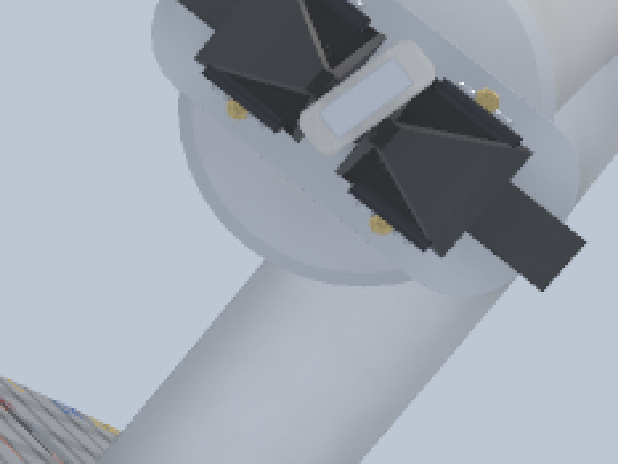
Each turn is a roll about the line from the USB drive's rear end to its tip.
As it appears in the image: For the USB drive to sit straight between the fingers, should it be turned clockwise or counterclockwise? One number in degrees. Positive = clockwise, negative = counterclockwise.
-14
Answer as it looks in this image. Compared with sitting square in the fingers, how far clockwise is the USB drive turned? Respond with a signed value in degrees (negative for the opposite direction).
14
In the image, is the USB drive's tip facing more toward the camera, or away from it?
Toward
